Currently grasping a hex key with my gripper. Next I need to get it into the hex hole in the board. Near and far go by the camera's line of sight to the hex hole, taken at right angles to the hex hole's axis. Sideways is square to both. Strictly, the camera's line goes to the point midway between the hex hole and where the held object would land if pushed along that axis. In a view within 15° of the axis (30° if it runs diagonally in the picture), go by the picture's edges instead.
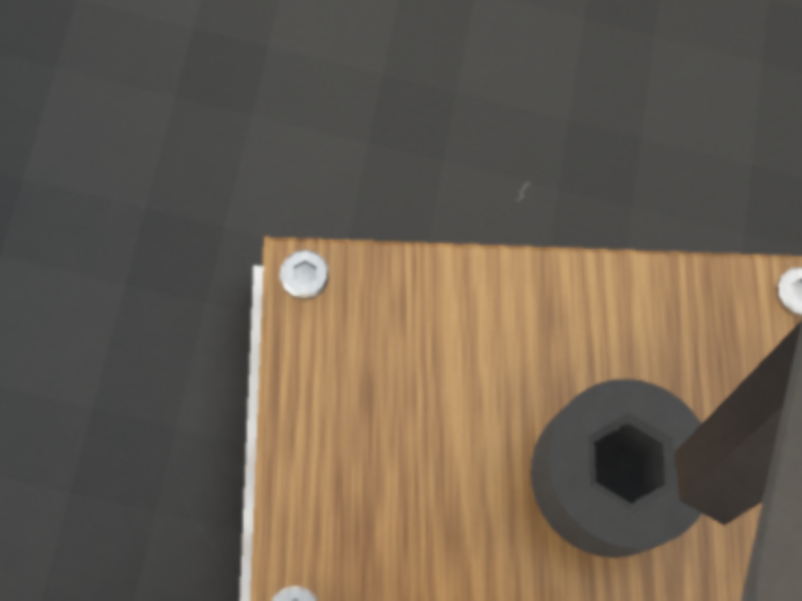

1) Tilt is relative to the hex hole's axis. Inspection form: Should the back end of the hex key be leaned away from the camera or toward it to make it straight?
The back end should be leaned 3° toward the camera.
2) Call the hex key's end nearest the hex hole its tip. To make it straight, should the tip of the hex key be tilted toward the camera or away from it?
The tip should be tilted 3° away from the camera.
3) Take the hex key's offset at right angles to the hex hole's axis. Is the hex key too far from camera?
No
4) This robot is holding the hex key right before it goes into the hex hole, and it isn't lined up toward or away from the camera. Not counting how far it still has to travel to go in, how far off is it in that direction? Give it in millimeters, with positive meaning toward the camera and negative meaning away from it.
+5.5 mm
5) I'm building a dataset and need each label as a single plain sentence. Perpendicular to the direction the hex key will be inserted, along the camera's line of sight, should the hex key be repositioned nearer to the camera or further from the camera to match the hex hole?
It should be repositioned further from the camera.
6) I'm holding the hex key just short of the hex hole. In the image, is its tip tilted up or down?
Down
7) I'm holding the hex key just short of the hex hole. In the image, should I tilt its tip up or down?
Up
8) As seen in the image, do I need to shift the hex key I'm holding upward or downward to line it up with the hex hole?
upward
